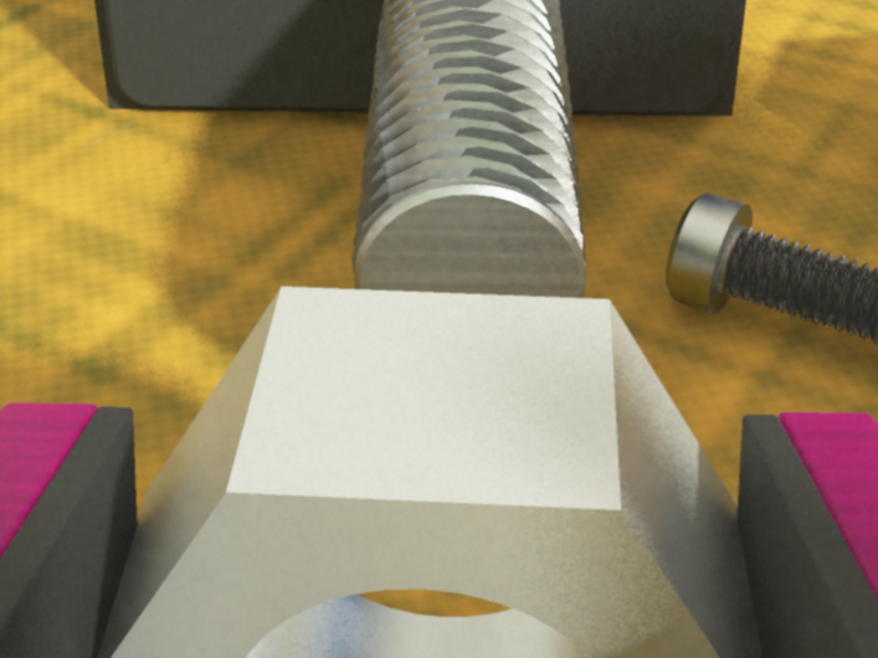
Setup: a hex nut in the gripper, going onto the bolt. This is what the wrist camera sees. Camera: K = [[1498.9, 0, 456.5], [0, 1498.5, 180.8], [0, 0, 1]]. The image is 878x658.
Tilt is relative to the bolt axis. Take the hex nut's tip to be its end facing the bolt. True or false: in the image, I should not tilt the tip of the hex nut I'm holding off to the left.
False
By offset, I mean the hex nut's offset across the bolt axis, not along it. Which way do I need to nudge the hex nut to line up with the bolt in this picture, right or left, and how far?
Right, 2 mm
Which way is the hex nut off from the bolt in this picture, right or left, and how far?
Left, 2 mm
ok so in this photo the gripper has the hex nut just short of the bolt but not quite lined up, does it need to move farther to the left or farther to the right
farther to the right
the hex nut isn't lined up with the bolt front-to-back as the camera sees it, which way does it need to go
back, away from the camera
